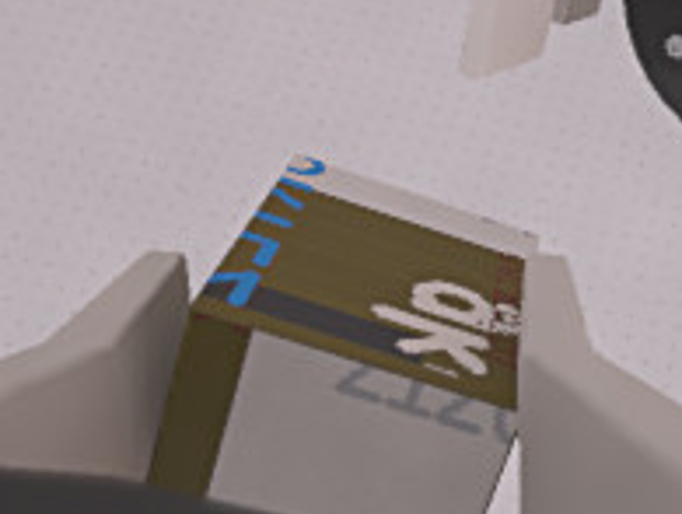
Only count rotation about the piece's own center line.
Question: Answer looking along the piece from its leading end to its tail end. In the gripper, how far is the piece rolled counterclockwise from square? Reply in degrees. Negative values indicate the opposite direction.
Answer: 19
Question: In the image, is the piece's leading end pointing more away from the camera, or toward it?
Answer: Away
